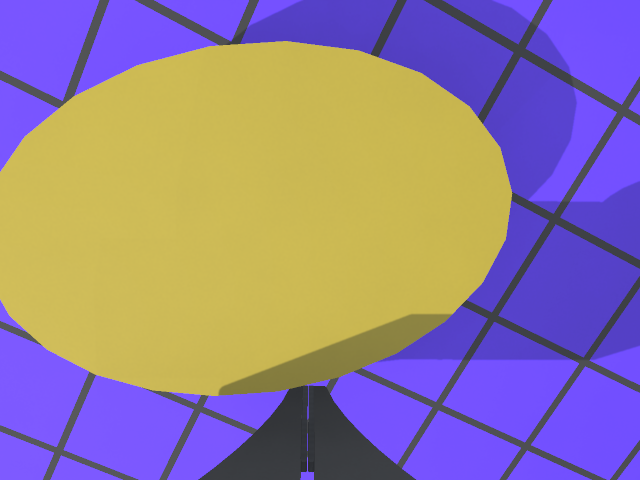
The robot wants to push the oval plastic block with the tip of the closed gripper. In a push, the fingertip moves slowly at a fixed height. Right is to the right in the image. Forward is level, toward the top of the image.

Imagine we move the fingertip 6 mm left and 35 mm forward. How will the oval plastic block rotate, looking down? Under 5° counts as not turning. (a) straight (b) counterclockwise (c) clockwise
a

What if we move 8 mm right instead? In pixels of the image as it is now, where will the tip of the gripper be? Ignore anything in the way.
[331, 390]

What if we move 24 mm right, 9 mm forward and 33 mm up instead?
[401, 430]
